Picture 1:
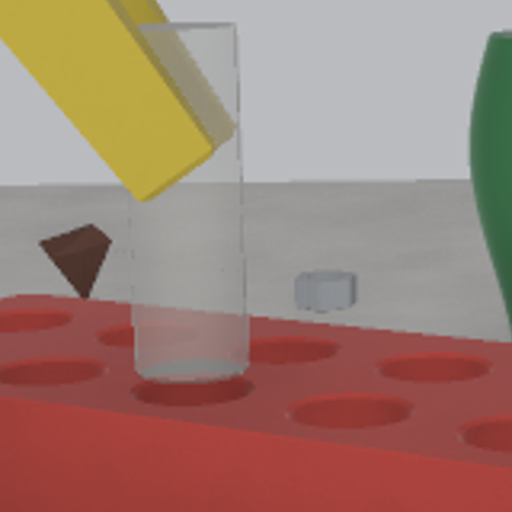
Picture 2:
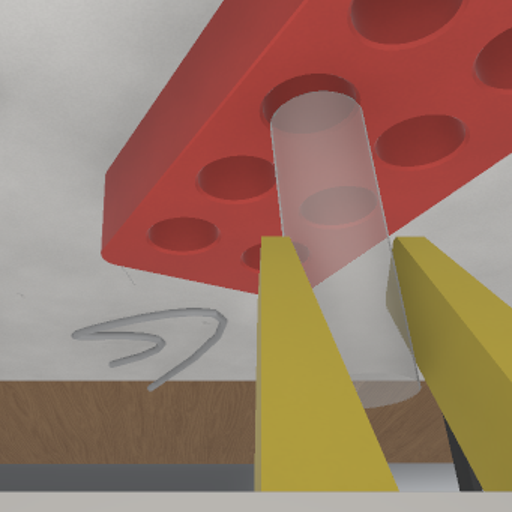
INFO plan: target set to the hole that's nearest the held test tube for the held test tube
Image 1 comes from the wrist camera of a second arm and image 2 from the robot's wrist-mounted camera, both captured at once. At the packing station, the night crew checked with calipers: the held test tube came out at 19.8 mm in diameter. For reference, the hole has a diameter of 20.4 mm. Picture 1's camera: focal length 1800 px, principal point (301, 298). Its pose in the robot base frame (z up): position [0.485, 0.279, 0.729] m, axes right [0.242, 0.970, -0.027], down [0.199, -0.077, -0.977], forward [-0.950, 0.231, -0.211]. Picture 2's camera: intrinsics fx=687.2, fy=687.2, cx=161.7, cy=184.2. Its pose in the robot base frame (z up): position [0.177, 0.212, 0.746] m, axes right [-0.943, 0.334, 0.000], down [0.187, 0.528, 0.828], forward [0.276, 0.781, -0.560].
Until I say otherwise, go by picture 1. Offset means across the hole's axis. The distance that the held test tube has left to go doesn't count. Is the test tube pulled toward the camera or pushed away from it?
pushed
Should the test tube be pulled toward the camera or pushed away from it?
pulled
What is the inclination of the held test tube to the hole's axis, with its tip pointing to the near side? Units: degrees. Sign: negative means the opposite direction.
0
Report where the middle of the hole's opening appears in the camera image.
(192, 389)
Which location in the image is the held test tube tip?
(192, 371)
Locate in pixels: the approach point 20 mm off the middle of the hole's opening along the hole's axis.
(187, 277)
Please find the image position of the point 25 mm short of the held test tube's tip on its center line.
(186, 230)
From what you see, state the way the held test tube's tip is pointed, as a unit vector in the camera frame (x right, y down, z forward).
[0.03, 0.98, 0.21]
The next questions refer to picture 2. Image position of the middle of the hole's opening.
(309, 108)
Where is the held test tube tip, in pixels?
(315, 118)
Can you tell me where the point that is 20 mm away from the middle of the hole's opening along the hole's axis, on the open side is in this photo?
(321, 183)
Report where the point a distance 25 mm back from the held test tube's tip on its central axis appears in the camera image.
(331, 216)
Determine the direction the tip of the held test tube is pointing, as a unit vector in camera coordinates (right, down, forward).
[0.00, -0.83, 0.56]
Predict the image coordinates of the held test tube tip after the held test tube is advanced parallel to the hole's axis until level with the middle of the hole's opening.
(313, 107)
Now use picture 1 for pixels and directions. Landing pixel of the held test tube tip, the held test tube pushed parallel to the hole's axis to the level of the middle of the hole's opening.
(193, 387)
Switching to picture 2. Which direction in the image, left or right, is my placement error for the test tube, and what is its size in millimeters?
Right, 1 mm
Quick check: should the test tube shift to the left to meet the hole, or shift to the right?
It should shift to the left.
